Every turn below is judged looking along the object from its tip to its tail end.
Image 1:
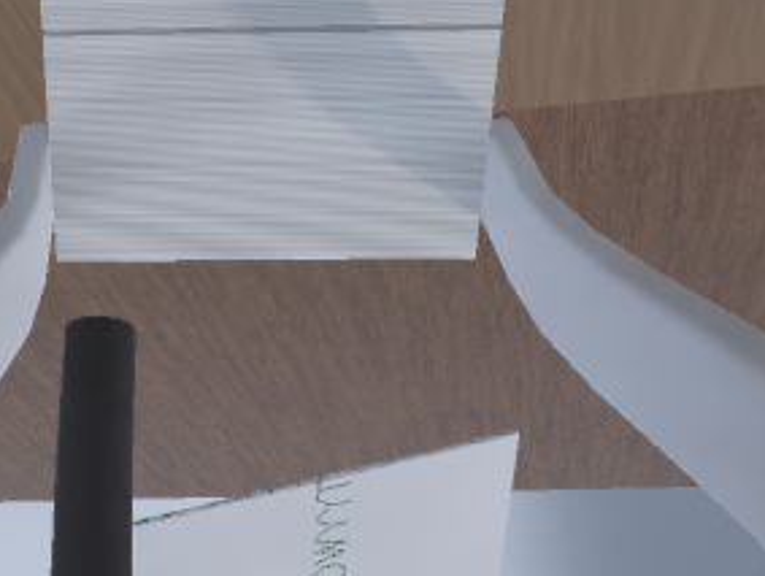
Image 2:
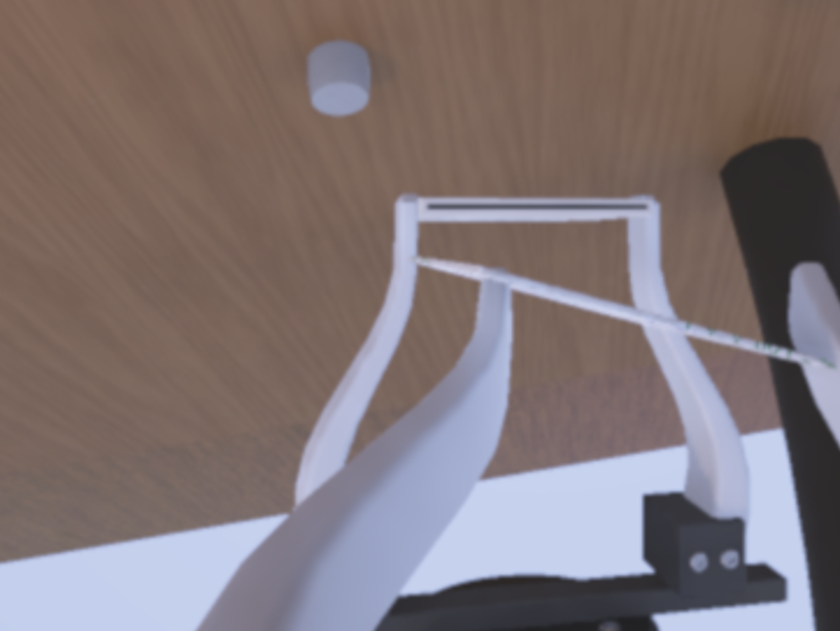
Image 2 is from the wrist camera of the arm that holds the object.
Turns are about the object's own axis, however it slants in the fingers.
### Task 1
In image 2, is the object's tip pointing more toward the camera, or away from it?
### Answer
away
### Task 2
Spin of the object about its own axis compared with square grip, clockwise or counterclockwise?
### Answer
counterclockwise
